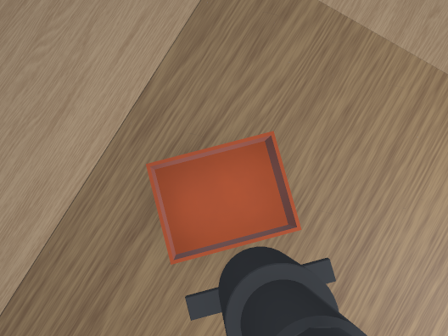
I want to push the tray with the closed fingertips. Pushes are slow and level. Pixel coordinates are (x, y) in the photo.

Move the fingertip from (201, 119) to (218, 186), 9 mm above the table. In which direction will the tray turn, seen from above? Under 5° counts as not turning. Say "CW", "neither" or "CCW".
neither
